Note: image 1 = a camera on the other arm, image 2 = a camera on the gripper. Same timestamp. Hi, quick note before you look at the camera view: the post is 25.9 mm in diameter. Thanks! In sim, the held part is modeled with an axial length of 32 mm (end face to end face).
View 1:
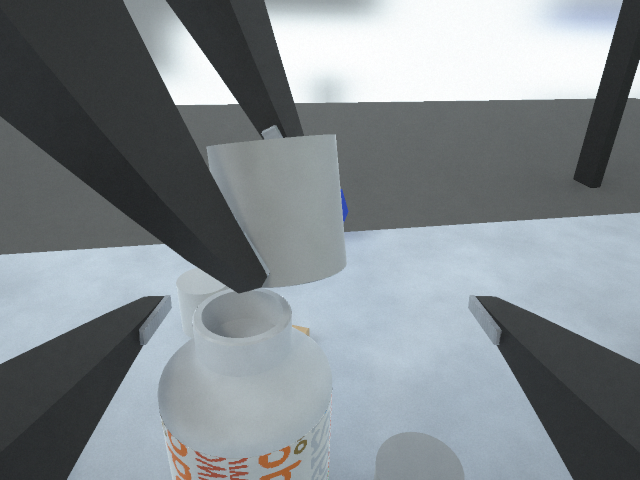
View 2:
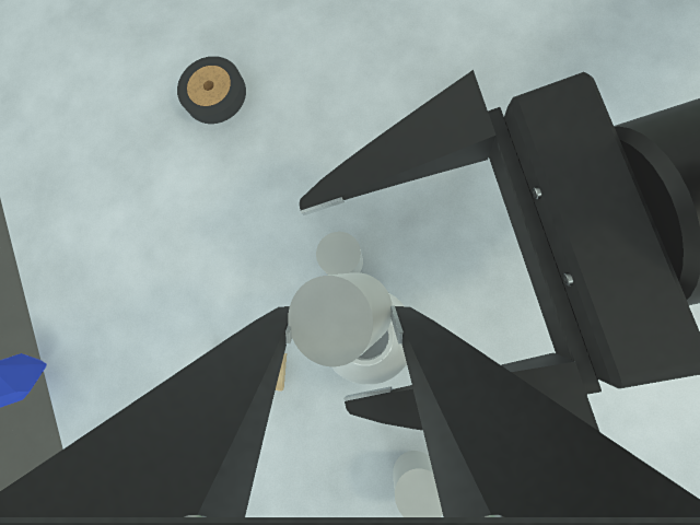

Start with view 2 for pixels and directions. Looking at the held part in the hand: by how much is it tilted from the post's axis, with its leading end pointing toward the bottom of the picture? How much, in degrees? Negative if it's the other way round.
-10

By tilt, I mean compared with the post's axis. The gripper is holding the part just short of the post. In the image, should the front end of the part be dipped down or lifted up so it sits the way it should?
down

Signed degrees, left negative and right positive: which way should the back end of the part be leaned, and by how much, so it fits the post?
+13°

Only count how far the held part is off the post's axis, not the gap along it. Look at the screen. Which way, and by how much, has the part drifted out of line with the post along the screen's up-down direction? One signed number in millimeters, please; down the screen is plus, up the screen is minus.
-11.4 mm

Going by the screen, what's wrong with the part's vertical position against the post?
It's high
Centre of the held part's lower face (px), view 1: (286, 269)
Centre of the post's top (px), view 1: (242, 312)
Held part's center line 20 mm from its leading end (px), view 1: (277, 189)
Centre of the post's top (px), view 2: (364, 336)
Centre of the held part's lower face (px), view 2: (356, 309)
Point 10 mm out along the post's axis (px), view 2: (363, 336)
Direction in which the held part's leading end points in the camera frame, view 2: [0.33, -0.01, 0.94]
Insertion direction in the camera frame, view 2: [0.10, 0.18, 0.98]
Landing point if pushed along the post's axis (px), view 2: (358, 310)
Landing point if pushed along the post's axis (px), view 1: (287, 313)

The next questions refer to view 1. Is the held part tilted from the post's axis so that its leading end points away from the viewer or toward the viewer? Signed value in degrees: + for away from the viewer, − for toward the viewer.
-16
